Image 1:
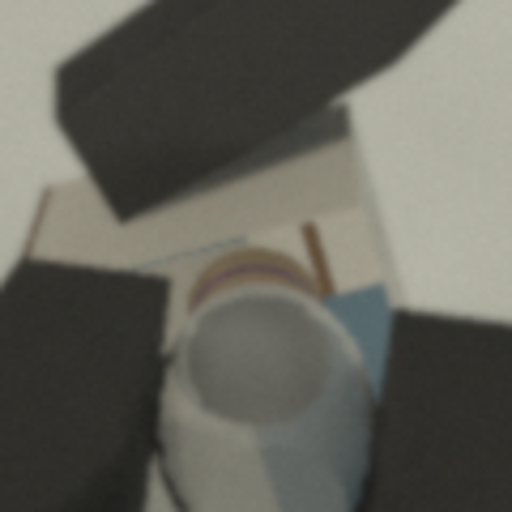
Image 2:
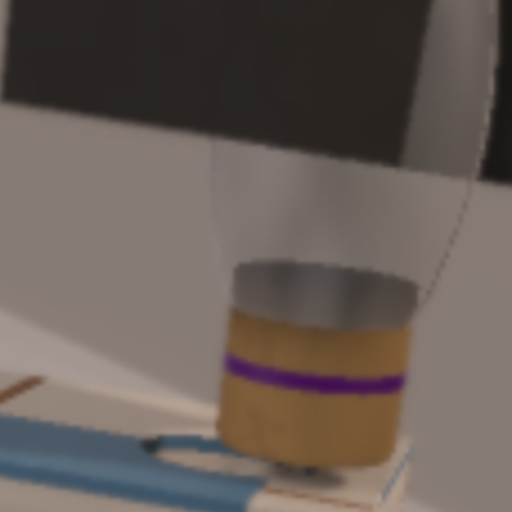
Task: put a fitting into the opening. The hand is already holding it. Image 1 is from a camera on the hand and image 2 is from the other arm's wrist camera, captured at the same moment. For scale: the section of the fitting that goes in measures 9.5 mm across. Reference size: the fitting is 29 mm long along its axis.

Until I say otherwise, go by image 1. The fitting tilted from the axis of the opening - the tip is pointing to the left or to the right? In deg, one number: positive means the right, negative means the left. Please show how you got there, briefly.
Tip at (254, 308)
20 mm back along its center line: (266, 437)
If it were straight, that would be at (251, 435)
The difference has a component of 15.1 px to the right
At about 16.57 px/mm, that's 15.1 / 16.57 = 0.9 mm
Its rear end leans asin(0.9 / 20) = 3° that way, so its tip points to the left
Answer: -3
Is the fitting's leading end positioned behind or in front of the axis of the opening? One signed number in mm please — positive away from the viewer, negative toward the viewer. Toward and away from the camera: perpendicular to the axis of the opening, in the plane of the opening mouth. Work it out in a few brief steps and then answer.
Image 1: tip at (254, 308), opening at (242, 360)
Image 2: tip at (304, 447), opening at (229, 455)
Let g be the gap along the axis, d the offset away from image 1's camera, and s the offset to the right in image 1
s ≈ 0.7 mm
In image 1 it looks -3.7 mm out along the axis: 0.41 g + 0.91 d - 0.01 s = -3.7
In image 2 it looks 1.0 mm out along the axis: 0.98 g + 0.09 d - 0.17 s = 1.0
Solving: g = 1.6 mm, d = -4.8 mm
Answer: -4.8
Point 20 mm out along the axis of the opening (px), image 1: (237, 491)
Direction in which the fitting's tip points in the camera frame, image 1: [-0.04, -0.41, 0.91]
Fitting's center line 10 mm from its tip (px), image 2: (329, 254)
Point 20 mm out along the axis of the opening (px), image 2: (285, 73)
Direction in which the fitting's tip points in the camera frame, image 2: [-0.09, 0.94, 0.32]
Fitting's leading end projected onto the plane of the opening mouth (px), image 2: (299, 475)
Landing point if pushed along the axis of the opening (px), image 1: (254, 300)
